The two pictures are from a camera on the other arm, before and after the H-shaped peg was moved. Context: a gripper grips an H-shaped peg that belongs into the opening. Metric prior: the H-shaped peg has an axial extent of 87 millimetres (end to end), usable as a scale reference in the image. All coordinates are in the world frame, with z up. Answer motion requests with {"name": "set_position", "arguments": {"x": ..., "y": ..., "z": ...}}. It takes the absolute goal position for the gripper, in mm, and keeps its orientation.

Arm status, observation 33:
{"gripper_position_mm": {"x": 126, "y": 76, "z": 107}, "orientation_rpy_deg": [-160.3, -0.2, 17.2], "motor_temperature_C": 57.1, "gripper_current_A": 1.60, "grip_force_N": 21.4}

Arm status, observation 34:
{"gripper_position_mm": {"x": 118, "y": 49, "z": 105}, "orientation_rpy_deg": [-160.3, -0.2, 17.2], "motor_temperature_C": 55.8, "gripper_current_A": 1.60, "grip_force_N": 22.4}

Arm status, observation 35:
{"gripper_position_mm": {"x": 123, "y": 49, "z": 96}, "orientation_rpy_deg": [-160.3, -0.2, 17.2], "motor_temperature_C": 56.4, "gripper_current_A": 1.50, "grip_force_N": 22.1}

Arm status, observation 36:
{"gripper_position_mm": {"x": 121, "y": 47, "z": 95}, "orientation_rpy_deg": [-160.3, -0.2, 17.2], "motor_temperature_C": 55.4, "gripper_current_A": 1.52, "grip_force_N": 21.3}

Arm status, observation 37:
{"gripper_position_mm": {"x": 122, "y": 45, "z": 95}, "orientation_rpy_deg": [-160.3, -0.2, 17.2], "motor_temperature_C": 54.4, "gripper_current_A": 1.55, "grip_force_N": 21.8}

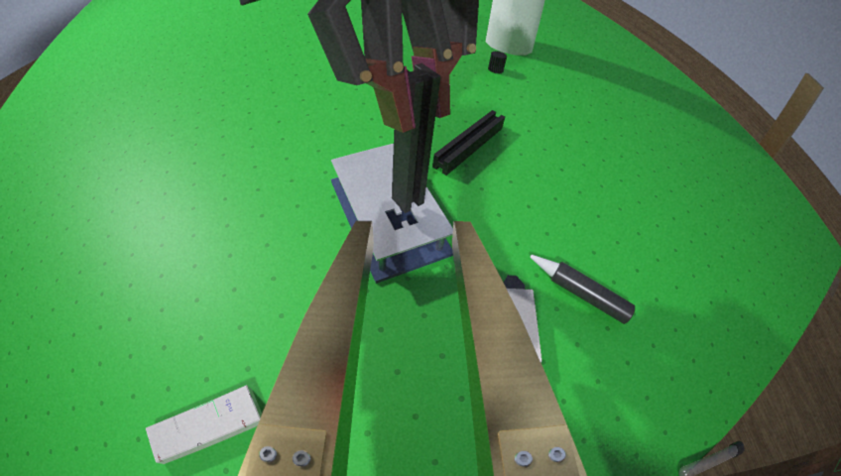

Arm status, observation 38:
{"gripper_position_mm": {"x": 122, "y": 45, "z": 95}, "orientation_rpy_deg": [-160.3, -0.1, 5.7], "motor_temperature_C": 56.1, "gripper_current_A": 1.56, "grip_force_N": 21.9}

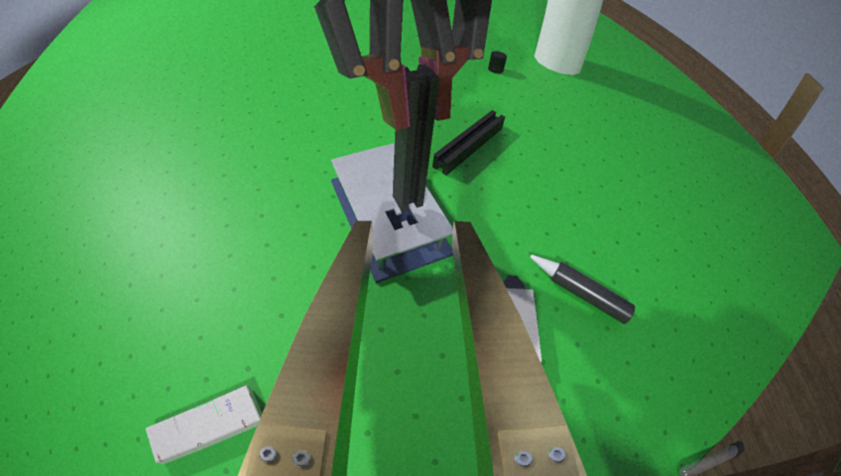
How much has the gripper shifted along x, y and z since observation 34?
{"x": 4, "y": -4, "z": -10}

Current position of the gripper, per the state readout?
{"x": 122, "y": 45, "z": 95}

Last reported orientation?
[-160.3, -0.1, 5.7]

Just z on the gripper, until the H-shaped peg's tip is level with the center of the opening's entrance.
{"name": "set_position", "arguments": {"x": 122, "y": 45, "z": 86}}
